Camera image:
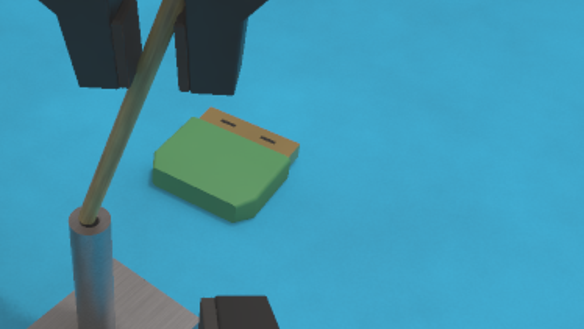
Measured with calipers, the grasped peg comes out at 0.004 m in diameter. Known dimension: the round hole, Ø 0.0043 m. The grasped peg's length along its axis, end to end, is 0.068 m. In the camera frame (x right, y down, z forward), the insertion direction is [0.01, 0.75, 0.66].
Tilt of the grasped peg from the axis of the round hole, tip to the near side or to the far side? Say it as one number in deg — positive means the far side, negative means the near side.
9
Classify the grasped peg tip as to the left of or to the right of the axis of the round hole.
left
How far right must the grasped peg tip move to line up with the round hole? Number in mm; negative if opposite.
0.7
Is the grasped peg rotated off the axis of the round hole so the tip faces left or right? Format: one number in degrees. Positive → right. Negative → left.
-16
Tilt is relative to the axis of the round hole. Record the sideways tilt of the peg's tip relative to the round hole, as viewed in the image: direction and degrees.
Left, 16°
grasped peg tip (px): (86, 218)
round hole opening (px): (89, 219)
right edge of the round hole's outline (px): (99, 218)
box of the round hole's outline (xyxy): [80, 213, 98, 226]
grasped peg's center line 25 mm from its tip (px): (114, 149)
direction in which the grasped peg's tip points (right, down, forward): [-0.28, 0.63, 0.73]
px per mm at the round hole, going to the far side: 3.1
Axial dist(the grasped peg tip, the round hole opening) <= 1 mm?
yes
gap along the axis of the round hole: 0.7 mm
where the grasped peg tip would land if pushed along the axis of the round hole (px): (86, 220)
